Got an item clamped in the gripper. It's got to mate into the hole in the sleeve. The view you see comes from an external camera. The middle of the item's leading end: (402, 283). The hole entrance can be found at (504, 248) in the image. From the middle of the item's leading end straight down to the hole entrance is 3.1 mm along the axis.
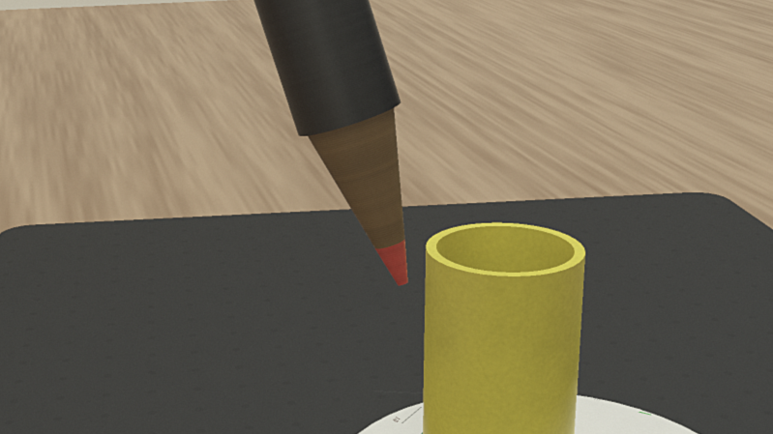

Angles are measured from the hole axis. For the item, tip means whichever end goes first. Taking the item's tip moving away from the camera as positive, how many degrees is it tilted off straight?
-5°

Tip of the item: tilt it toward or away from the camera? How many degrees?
Away, 5°

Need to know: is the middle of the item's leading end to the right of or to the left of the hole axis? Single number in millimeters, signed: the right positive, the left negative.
-16

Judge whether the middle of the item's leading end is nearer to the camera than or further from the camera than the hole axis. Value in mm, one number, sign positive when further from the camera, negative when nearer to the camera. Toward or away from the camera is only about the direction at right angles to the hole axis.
-25

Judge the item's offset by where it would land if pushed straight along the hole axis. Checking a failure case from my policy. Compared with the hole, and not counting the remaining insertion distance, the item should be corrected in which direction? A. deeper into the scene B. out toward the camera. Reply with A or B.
A

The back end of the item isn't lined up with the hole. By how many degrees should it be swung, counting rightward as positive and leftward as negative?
+18°

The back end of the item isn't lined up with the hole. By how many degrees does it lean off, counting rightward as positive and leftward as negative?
-18°

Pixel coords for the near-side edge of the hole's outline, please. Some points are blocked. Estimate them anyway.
(506, 272)

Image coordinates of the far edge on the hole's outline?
(503, 226)

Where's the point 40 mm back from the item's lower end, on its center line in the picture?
(318, 21)

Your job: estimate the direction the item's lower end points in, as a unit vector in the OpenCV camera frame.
[0.31, 0.93, 0.18]

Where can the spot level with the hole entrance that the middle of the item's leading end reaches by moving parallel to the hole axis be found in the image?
(402, 303)

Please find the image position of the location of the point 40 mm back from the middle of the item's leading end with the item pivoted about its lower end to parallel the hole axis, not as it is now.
(405, 10)
